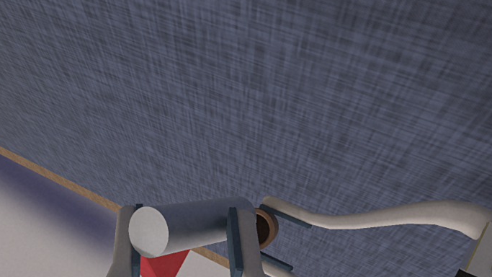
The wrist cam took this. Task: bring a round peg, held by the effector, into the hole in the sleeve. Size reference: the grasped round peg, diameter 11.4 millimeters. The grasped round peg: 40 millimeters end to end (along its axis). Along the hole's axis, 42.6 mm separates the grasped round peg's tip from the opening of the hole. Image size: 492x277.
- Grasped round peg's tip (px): (238, 216)
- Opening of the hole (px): (252, 229)
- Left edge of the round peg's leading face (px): (220, 215)
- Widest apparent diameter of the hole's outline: 33 px
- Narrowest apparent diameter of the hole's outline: 32 px
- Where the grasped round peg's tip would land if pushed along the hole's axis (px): (254, 212)
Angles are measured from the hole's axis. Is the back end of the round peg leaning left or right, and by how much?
Left, 22°
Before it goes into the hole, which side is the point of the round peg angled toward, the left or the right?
It's angled toward the right.
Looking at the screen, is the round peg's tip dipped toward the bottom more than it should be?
No
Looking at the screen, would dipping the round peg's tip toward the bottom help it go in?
Yes
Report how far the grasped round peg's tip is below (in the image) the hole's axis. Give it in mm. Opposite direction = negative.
-6
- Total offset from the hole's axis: 6 mm
